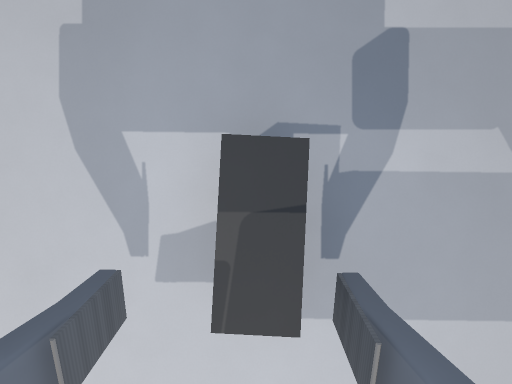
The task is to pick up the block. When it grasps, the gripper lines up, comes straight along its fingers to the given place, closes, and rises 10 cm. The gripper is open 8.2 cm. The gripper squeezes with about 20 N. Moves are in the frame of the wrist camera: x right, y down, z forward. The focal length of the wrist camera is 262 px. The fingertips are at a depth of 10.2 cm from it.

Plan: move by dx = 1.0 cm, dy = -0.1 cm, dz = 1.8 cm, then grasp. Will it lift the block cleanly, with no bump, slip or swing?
Yes.
